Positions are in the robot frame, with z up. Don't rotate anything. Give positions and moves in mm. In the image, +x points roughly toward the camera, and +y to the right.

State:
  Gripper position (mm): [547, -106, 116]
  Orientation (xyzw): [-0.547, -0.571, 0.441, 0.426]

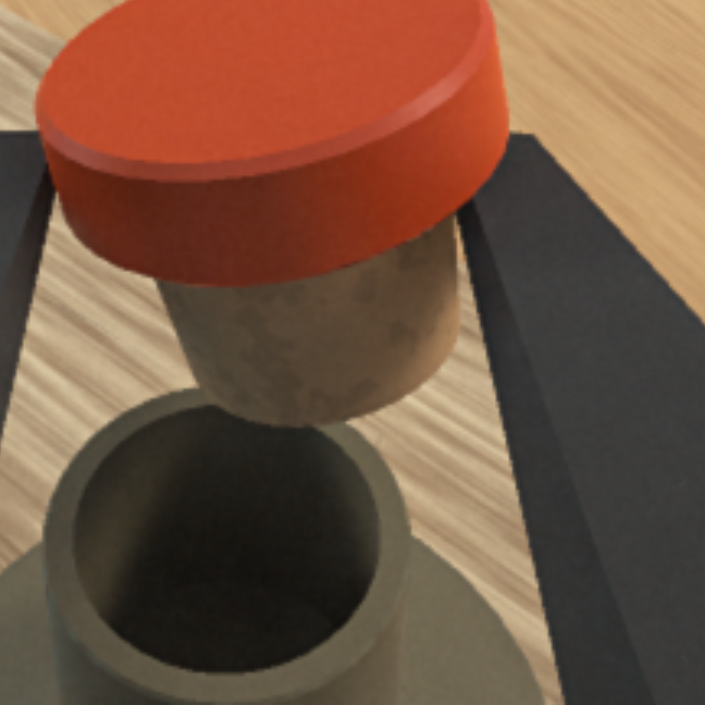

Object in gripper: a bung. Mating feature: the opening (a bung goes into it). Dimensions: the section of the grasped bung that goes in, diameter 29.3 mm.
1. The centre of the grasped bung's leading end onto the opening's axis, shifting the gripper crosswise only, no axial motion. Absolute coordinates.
[556, -115, 116]
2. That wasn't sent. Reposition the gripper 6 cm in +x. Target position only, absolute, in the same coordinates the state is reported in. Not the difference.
[607, -106, 116]
